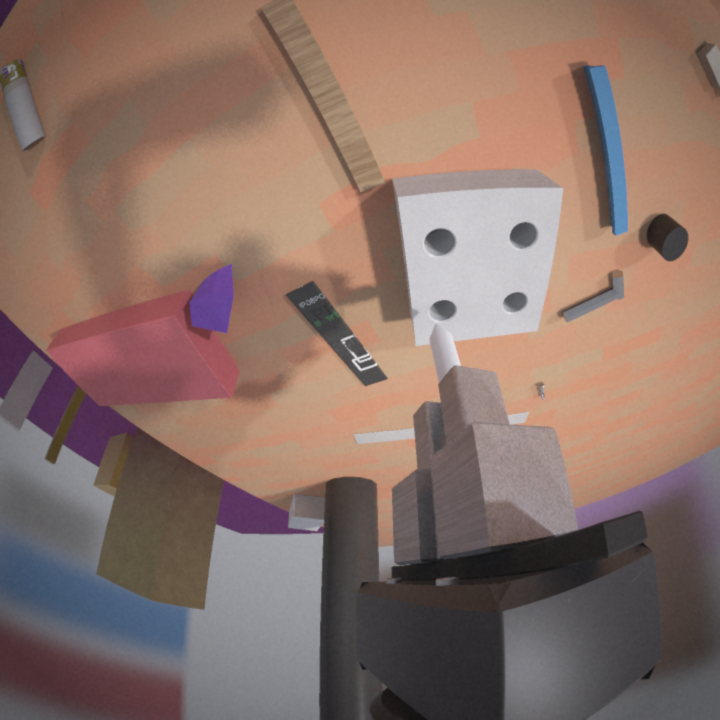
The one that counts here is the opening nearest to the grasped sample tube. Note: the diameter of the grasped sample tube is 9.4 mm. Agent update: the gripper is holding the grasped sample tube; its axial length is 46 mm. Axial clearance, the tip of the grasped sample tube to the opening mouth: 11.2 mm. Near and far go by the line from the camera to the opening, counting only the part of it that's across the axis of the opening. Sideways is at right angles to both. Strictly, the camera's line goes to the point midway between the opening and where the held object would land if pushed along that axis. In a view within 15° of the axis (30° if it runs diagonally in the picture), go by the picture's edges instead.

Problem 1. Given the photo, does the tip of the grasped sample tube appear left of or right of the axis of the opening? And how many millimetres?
Left, 4 mm

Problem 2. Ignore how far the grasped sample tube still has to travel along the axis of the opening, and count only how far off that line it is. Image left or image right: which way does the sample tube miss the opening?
Image left

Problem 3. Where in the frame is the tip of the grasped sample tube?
[436, 325]

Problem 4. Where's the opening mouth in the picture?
[442, 311]

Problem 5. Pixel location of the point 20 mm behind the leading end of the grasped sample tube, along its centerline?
[446, 359]

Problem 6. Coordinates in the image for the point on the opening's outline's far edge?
[445, 321]

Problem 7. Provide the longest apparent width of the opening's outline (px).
27 px

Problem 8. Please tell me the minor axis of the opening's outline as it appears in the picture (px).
20 px

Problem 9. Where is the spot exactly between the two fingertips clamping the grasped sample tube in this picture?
[451, 394]

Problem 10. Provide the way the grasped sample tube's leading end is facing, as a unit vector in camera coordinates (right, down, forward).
[-0.01, -0.72, 0.69]

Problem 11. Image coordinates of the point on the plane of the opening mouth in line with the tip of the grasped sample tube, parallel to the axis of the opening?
[432, 308]
